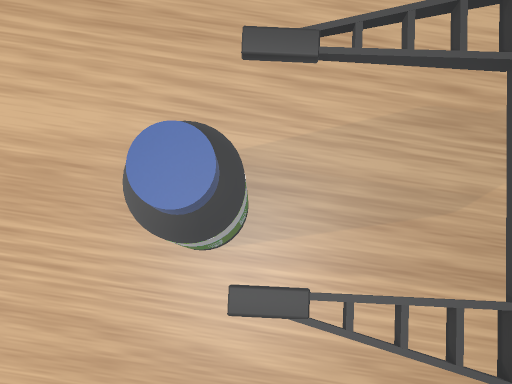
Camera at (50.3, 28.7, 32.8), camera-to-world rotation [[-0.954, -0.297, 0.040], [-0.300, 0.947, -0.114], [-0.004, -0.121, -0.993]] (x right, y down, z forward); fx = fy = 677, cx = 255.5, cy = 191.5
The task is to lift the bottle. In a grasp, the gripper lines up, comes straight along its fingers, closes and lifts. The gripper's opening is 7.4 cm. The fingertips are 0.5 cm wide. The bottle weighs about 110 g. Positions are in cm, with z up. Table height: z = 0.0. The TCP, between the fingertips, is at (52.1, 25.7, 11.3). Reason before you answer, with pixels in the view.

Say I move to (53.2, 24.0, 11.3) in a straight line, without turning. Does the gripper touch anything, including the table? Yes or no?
Path of the gripper's tip: (235, 168) to (217, 108)
Height above the table: 11.3 cm to 11.3 cm
Nothing is in the way.
Answer: No
